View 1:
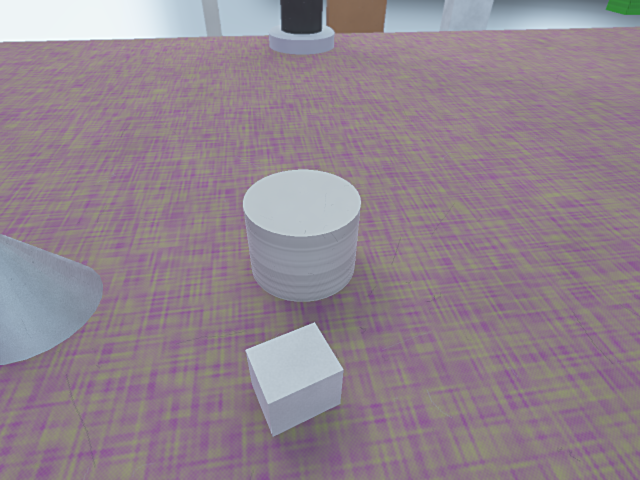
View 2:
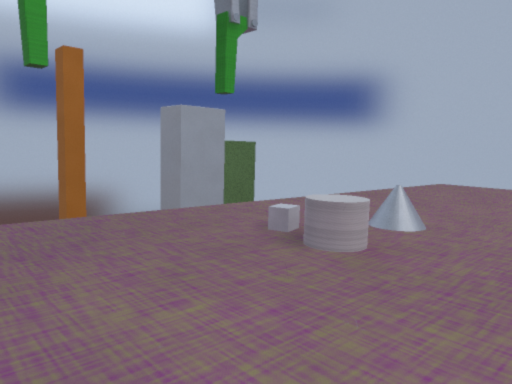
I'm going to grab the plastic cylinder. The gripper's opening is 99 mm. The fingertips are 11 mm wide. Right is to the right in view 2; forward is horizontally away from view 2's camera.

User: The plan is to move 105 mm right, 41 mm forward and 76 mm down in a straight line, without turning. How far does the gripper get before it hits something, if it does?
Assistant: All the way
